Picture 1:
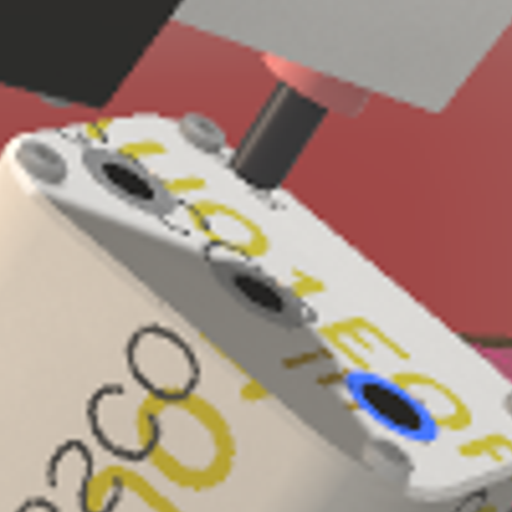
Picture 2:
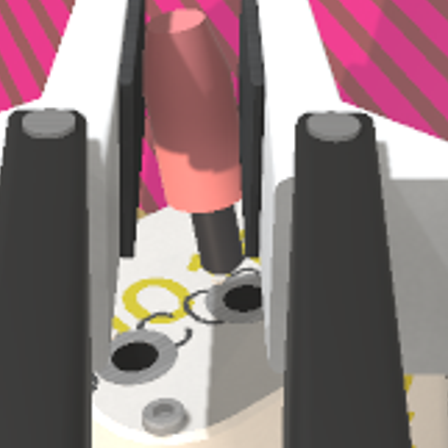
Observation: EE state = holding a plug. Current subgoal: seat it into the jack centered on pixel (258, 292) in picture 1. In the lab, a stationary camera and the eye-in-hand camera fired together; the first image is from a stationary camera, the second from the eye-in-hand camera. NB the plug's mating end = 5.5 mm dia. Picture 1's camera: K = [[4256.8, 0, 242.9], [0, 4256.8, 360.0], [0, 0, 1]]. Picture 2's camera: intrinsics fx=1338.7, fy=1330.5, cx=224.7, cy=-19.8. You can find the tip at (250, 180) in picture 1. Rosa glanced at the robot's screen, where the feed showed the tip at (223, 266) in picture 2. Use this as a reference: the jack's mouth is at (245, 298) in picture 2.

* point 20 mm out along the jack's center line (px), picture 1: (367, 129)
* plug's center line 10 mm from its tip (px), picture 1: (305, 93)
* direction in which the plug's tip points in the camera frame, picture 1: [-0.52, 0.80, 0.28]
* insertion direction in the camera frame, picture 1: [-0.52, 0.77, 0.38]
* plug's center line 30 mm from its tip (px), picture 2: (180, 48)
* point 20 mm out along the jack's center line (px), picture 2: (233, 168)
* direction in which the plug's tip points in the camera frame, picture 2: [0.17, 0.92, 0.34]
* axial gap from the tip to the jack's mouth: 9.9 mm
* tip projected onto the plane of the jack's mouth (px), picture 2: (230, 331)
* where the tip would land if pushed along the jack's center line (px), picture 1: (196, 260)
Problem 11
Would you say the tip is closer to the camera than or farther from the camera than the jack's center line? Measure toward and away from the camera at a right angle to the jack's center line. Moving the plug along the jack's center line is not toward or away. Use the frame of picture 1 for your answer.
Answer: closer
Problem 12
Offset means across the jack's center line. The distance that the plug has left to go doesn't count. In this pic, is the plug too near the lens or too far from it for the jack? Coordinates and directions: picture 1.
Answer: Too near
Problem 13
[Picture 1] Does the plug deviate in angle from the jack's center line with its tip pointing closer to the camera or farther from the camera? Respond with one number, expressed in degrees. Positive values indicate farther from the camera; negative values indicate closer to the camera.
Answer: -6
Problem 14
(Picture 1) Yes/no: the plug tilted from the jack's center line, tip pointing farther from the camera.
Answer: no
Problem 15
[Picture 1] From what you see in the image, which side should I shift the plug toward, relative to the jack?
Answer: The right
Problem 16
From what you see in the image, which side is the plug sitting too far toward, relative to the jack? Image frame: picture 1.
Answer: The left
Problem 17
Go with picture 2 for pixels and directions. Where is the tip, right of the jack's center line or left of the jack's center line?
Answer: left
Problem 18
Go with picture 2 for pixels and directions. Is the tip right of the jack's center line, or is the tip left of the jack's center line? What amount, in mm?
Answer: left, 2.4 mm
